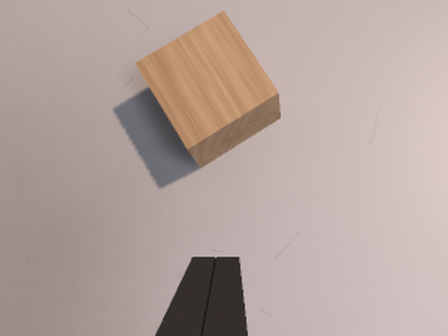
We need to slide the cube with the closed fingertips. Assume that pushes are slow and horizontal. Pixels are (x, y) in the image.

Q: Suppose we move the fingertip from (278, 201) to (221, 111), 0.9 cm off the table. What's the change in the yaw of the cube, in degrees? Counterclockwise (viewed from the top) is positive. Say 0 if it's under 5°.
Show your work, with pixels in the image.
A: In the image, it goes mostly up.
The center of mass is at (211, 92). Projected to the push's height, it's at (214, 98).
The push's line passes through the center of mass.
Pushing up, through the center of mass, slides it with almost no turn.
Answer: 0
